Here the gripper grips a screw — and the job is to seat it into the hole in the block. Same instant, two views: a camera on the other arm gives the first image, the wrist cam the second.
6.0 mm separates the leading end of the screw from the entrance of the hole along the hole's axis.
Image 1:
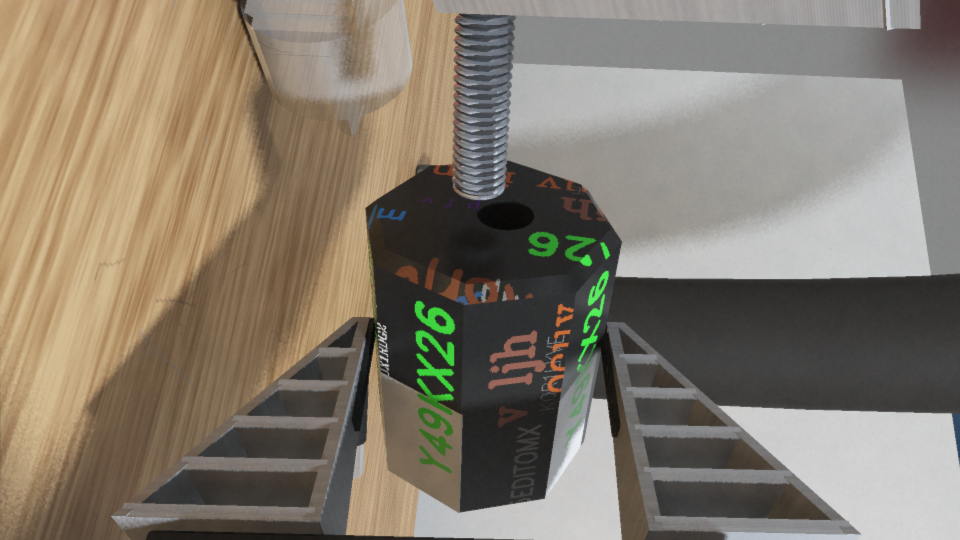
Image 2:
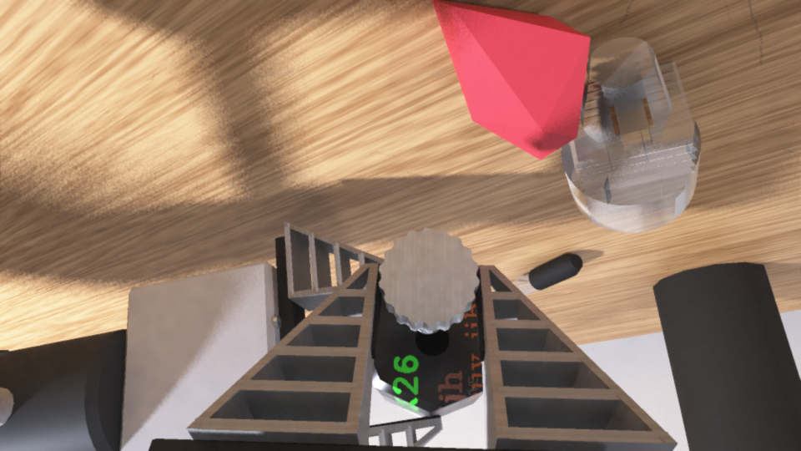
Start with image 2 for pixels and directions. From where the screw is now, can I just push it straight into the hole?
No. Shift the screw 1 mm right and 5 mm down in the image. Then guide it straight in.
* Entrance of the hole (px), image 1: (505, 214)
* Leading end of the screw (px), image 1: (478, 187)
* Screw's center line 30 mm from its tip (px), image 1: (484, 23)
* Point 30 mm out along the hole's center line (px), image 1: (515, 60)
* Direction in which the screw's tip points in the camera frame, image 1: [-0.03, 0.80, 0.59]
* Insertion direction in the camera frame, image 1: [-0.03, 0.80, 0.59]
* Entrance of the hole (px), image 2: (432, 338)
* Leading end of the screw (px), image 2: (428, 318)
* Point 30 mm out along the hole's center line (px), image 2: (433, 318)
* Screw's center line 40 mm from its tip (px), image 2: (428, 284)
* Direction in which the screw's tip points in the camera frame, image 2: [0.04, 0.37, 0.93]
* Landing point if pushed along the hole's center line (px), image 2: (428, 322)
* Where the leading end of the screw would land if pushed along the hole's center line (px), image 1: (477, 215)
